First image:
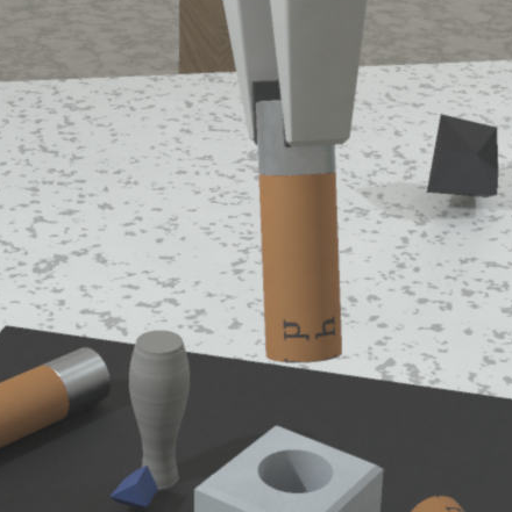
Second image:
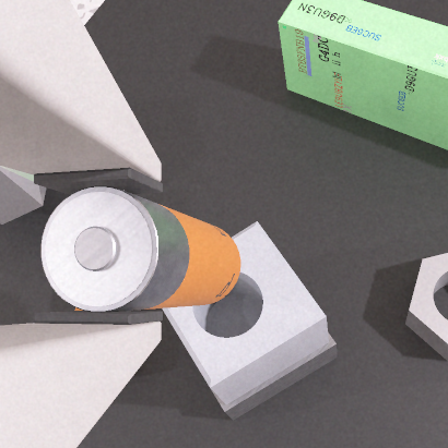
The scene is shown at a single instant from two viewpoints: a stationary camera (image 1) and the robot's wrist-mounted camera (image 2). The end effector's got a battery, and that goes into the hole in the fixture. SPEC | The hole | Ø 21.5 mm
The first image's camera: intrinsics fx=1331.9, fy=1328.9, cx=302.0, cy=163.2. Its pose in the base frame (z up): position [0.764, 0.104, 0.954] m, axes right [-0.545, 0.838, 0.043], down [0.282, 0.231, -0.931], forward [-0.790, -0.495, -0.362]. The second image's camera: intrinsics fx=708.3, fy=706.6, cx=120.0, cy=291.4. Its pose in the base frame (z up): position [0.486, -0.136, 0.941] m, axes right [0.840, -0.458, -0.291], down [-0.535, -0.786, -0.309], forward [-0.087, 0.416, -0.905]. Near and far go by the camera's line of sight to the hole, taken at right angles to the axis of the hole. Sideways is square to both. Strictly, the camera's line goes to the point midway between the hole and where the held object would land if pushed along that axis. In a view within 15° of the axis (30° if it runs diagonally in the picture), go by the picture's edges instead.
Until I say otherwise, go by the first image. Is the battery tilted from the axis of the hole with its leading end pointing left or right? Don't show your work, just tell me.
right

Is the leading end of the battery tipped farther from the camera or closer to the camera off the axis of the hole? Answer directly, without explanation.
closer

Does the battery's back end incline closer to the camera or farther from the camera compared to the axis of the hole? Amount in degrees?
18° farther

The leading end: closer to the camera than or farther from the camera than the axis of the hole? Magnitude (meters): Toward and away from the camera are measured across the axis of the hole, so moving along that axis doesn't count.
0.001 m farther

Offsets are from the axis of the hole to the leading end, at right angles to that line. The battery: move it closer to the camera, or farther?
Closer
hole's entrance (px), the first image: (295, 470)
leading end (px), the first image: (304, 355)
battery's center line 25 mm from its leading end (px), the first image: (300, 265)
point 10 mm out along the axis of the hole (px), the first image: (296, 440)
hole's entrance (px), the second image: (227, 303)
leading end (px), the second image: (200, 264)
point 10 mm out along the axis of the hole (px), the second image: (222, 293)
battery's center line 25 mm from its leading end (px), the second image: (173, 260)
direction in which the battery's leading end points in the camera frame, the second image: [0.35, 0.00, 0.94]
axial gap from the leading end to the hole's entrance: 0.037 m
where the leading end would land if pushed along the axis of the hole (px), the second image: (223, 305)
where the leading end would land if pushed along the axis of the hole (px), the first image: (298, 468)

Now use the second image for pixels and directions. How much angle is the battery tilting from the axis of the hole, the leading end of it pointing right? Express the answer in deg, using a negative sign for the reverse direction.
11

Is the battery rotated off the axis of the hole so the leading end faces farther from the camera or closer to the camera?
farther
